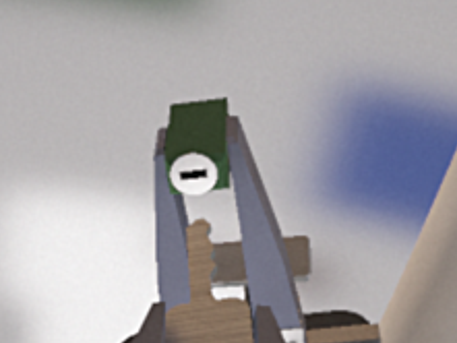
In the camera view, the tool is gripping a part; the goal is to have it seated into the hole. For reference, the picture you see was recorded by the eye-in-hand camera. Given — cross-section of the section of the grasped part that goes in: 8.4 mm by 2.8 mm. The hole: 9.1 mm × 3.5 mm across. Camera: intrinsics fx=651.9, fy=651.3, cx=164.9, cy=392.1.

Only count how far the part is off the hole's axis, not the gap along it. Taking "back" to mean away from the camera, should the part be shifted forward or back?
forward

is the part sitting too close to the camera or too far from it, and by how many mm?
too far from the camera, 4.1 mm

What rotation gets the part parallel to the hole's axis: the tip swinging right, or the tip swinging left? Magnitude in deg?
5.3° right

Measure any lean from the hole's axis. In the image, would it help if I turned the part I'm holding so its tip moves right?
Yes

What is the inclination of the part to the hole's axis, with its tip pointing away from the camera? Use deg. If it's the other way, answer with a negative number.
-9.8
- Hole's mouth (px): [193, 174]
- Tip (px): [200, 221]
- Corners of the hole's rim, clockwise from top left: [178, 171], [207, 168], [208, 178], [180, 180]
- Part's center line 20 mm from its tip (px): [204, 274]
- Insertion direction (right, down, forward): [0.07, -0.79, 0.61]
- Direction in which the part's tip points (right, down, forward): [-0.03, -0.88, 0.47]
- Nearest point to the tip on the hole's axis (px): [191, 209]
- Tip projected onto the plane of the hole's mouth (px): [202, 186]
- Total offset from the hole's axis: 5.1 mm
